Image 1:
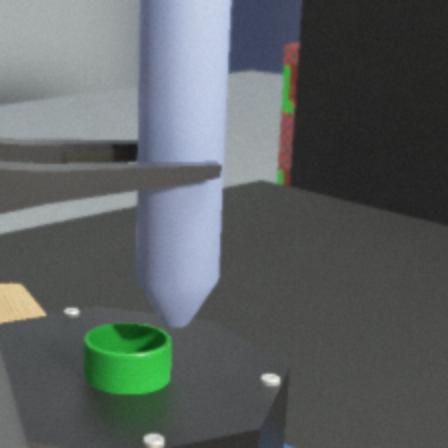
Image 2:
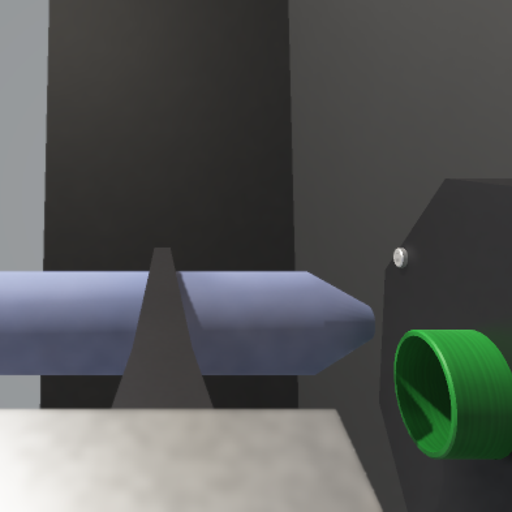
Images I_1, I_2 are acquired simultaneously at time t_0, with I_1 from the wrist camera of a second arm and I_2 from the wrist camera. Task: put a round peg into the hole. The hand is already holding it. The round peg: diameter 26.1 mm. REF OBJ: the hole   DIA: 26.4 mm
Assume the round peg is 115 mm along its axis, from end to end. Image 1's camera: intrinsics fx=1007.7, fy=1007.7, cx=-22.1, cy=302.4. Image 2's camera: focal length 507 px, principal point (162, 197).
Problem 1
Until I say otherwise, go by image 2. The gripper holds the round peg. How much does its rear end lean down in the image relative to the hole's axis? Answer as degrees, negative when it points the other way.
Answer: 0
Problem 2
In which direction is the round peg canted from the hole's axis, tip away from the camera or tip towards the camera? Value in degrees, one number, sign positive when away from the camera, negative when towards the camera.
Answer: 0
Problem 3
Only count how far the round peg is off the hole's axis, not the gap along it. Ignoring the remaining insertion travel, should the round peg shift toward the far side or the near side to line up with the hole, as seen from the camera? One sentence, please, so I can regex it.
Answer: It should shift toward the near side.
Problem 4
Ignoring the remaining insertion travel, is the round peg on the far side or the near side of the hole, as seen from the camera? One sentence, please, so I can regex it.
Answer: It is on the far side.
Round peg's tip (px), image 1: (175, 322)
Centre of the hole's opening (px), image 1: (127, 338)
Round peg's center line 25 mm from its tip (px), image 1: (177, 249)
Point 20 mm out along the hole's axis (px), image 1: (128, 282)
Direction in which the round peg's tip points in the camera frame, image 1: [0.04, 0.94, 0.35]
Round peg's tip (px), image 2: (368, 322)
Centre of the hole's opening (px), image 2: (420, 391)
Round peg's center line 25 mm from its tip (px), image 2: (272, 322)
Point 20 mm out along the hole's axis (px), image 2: (338, 391)
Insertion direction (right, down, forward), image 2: [1.00, 0.00, 0.00]
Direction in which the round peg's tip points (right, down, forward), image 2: [1.00, 0.00, 0.00]
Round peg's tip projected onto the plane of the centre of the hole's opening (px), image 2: (403, 322)
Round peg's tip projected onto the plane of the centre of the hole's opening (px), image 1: (174, 347)
